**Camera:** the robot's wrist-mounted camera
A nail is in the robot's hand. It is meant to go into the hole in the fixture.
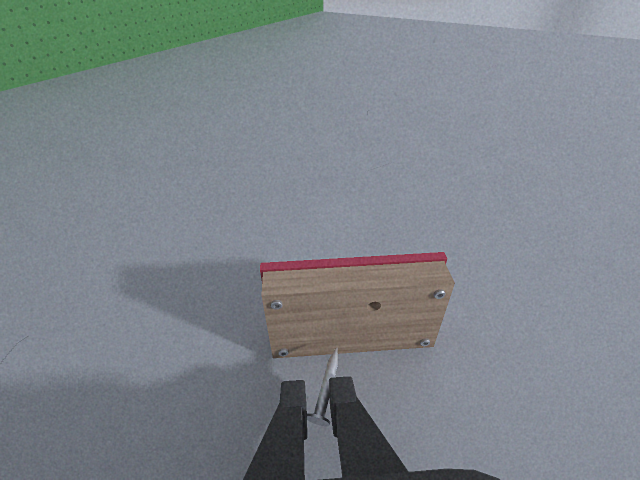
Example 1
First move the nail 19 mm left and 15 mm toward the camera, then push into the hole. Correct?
Not yet. That move goes the wrong way. Tilt the nail's tail end 20.9° right and 5.1° toward the camera, pivoting on its leading end. Move the nail 19 mm right and 15 mm toward the camera. Then guide it straight in.
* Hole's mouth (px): (374, 306)
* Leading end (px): (336, 347)
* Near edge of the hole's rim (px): (373, 301)
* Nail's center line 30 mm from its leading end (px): (318, 419)

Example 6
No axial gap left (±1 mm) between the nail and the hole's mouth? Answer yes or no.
No
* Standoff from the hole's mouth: 7 mm
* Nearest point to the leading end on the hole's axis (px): (377, 320)
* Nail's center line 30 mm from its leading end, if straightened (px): (345, 418)
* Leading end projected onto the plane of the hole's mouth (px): (335, 333)
